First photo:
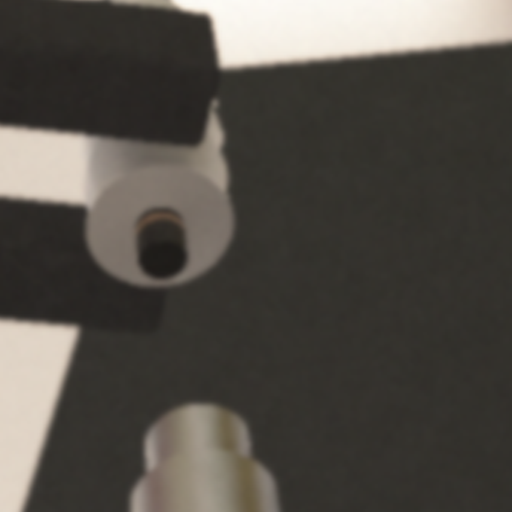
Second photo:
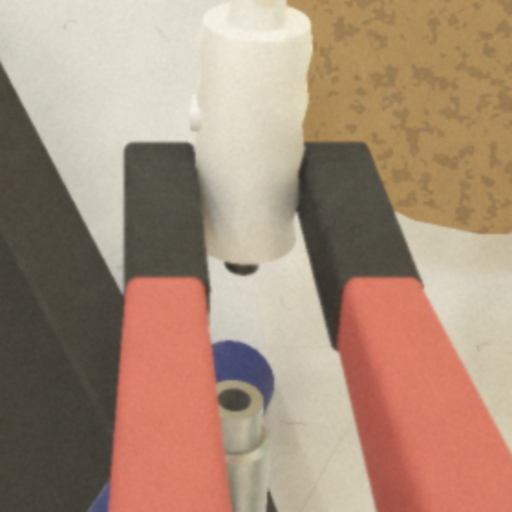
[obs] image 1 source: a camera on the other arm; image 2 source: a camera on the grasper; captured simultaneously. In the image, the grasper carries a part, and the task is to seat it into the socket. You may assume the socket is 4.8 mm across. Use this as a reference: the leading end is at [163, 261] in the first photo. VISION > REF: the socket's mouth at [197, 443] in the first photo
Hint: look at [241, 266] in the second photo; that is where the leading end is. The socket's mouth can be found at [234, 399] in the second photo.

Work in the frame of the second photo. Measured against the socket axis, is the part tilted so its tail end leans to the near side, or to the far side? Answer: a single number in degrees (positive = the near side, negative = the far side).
0
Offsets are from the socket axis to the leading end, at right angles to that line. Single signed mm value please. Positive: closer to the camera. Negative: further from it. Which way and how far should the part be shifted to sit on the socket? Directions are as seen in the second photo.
-1.1
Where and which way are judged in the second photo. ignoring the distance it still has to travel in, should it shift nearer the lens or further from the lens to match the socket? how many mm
further from the lens, 1.1 mm
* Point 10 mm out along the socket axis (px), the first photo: [187, 359]
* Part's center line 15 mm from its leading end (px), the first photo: [152, 159]
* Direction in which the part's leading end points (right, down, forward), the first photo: [0.02, 0.75, -0.66]
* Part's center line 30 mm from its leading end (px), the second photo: [254, 50]
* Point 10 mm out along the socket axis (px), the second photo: [237, 342]
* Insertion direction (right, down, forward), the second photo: [0.00, 0.88, 0.48]
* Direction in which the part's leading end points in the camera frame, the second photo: [0.00, 0.88, 0.48]
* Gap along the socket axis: 23.1 mm
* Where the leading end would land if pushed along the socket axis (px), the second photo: [233, 405]
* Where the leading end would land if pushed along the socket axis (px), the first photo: [183, 443]
